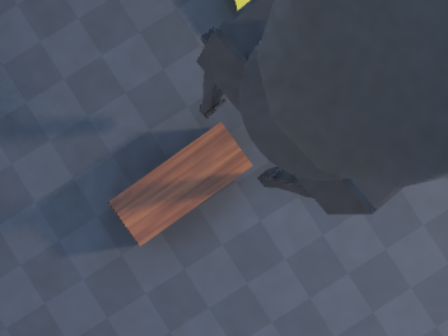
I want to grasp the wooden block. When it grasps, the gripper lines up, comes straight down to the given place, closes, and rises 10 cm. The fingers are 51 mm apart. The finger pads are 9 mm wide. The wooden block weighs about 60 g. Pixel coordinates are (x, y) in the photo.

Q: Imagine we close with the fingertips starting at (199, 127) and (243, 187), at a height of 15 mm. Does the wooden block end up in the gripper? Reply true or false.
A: true
